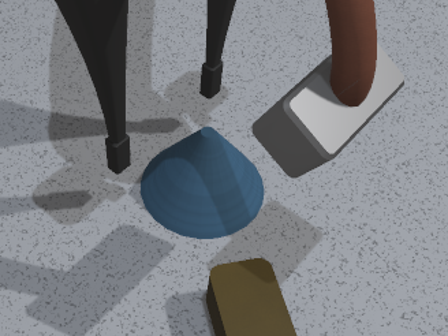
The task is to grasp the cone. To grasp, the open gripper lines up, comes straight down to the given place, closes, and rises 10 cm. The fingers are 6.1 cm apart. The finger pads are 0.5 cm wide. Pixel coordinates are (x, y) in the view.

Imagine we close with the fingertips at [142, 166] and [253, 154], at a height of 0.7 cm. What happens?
It slips out of the fingers as they lift.
